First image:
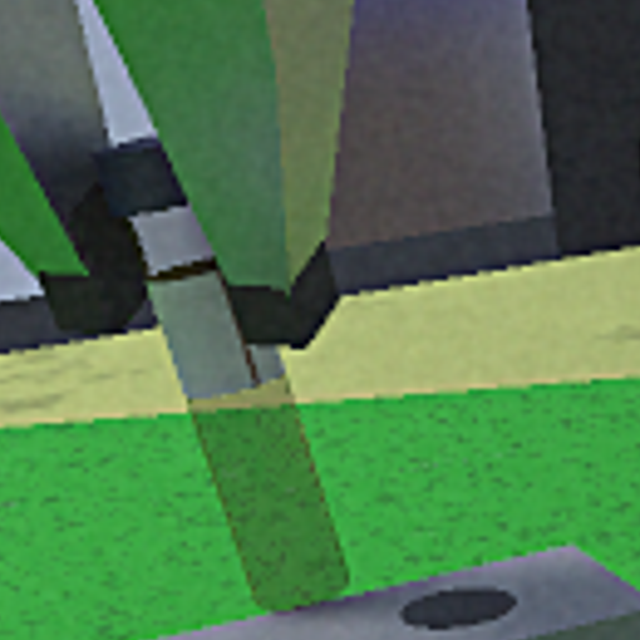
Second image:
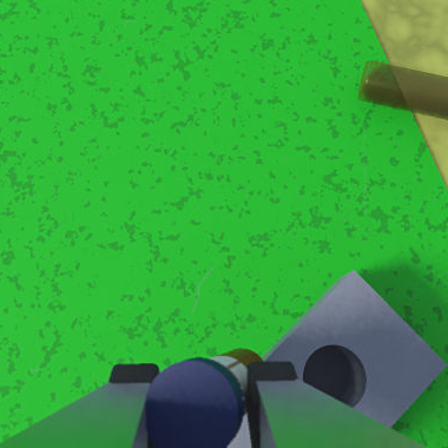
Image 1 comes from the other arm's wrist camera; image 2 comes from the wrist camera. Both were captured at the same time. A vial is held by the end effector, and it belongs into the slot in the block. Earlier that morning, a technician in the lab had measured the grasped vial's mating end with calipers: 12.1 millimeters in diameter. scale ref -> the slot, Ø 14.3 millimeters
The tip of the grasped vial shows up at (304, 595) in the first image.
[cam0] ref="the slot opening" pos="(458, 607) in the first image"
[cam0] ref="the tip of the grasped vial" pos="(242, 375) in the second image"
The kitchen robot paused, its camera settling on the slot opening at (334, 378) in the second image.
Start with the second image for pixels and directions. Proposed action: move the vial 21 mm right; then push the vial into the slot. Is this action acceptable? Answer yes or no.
No. Tilt the vial's tail end 7.2° right, pivoting on its tip. Then make that move, and push it straight in.
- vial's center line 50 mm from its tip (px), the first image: (174, 199)
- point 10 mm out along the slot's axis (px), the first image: (446, 531)
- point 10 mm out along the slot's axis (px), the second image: (340, 381)
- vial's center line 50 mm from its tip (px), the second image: (199, 405)
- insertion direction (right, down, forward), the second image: [0.05, 0.32, 0.95]
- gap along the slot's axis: 1 mm
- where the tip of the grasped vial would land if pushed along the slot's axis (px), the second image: (242, 375)
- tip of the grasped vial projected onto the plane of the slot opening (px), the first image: (305, 601)
